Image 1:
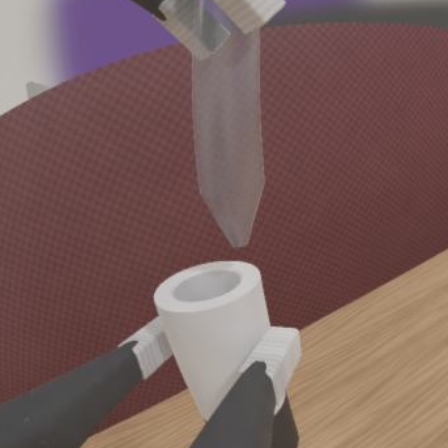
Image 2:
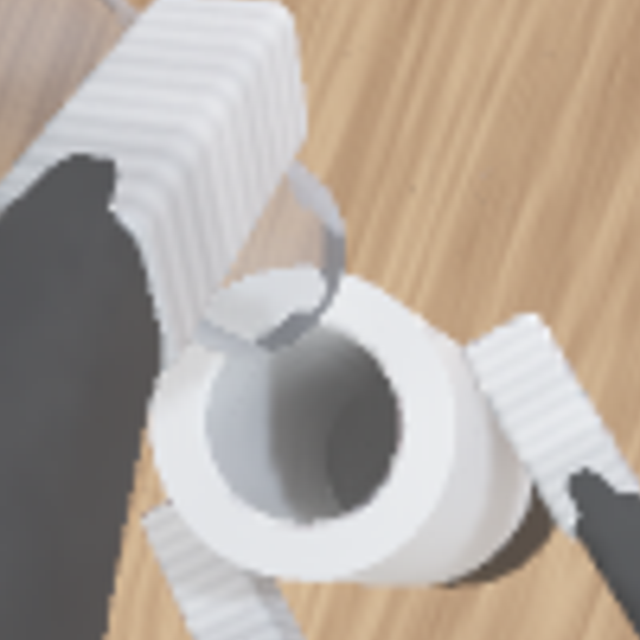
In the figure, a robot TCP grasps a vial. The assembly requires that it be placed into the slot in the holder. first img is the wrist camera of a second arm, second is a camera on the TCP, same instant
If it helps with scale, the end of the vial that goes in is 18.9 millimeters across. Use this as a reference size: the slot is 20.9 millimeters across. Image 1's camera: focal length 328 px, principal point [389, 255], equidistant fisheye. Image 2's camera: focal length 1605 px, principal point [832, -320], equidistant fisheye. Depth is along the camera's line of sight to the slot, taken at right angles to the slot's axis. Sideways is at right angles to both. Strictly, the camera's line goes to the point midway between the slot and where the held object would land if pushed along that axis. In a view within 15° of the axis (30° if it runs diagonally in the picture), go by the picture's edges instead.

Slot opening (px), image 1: [206, 283]
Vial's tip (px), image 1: [240, 244]
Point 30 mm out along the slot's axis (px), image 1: [187, 177]
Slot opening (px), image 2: [298, 421]
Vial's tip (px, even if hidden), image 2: [302, 288]
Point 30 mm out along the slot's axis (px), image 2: [188, 380]
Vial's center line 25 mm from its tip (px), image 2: [213, 230]
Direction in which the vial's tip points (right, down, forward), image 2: [0.00, 0.53, 0.85]
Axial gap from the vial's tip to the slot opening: 8.0 mm
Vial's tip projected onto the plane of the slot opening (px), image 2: [326, 303]
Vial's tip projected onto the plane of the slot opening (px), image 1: [244, 269]
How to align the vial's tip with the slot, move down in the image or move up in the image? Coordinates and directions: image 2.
Down
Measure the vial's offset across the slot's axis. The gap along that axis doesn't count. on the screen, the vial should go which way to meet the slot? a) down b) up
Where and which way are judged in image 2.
a
